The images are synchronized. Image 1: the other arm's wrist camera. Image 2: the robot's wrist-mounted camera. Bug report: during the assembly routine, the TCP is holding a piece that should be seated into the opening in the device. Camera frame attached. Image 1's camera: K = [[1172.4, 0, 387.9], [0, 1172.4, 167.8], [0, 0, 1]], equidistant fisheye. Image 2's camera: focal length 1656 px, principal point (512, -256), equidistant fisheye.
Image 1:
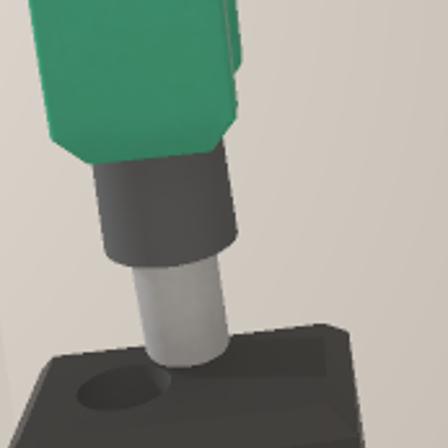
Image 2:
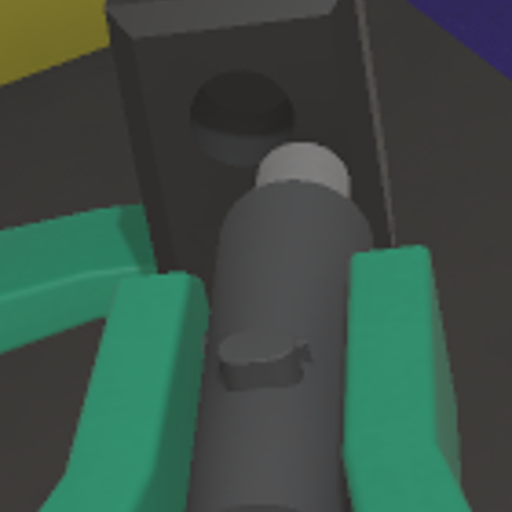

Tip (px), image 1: (188, 347)
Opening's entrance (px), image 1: (123, 387)
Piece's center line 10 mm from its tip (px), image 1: (166, 210)
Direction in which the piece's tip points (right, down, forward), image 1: [0.07, 0.94, 0.34]
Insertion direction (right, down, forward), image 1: [0.12, 0.95, 0.30]
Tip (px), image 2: (303, 181)
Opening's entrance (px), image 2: (241, 118)
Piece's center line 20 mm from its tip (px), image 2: (284, 366)
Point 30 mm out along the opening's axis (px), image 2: (216, 386)
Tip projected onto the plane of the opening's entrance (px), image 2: (303, 175)
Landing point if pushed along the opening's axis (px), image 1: (190, 358)

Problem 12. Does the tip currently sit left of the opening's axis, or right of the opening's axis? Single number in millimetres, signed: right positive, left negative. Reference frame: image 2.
4

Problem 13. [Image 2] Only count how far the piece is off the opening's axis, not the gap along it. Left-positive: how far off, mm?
-4 mm

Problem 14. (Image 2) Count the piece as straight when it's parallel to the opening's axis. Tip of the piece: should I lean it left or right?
Left.

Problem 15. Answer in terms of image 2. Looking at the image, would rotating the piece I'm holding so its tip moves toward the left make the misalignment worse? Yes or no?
No

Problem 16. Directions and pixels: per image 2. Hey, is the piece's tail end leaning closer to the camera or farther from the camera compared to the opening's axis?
Farther

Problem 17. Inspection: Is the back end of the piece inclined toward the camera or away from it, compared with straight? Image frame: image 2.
The back end is inclined 3° away from the camera.

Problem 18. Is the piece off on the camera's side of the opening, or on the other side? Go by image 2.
the other side

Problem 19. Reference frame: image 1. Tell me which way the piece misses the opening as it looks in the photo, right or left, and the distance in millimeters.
Right, 5 millimeters

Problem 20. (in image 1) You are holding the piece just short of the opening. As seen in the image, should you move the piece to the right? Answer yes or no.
No
